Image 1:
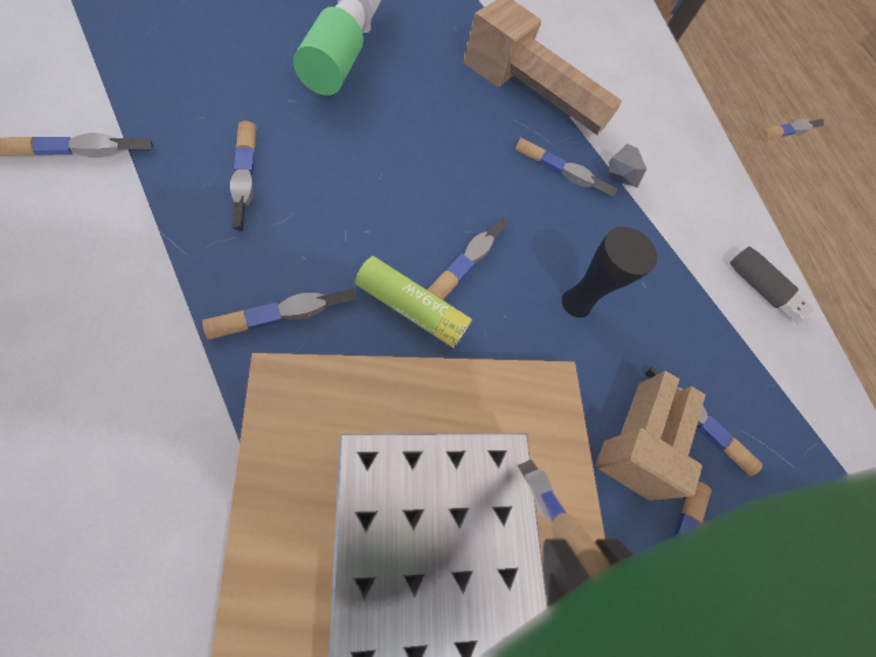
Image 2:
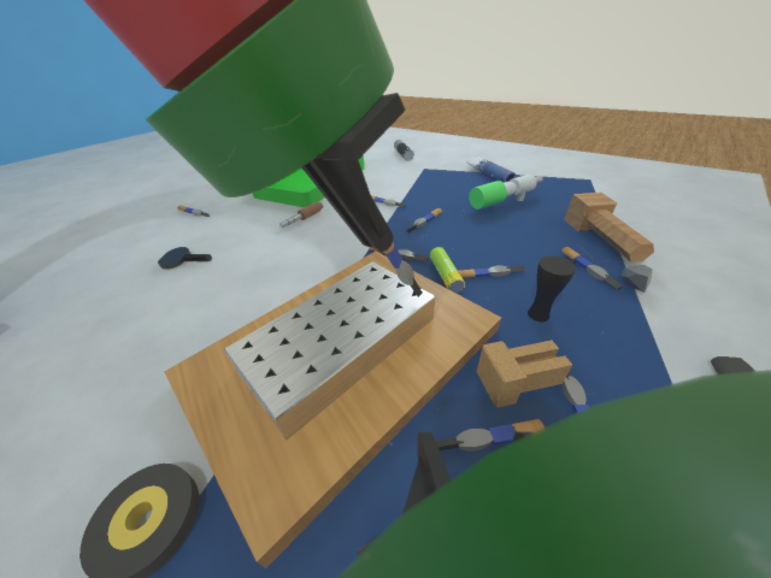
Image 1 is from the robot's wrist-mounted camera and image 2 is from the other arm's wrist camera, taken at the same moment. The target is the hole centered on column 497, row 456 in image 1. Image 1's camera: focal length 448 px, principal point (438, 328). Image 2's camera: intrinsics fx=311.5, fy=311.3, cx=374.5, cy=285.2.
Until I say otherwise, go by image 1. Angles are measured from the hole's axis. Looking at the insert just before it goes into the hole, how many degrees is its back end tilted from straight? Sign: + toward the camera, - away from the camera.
+18.8°

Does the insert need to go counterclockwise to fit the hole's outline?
No

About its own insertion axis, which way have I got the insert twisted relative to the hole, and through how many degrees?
Counterclockwise, through 22.8 degrees.

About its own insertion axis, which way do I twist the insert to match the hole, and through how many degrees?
Clockwise, through 22.8 degrees.

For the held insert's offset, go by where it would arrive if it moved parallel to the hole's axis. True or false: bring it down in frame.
False

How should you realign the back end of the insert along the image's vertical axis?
Tilt it up

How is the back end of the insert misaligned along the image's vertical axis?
Tilted down

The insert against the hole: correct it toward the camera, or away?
toward the camera

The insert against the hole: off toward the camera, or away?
away
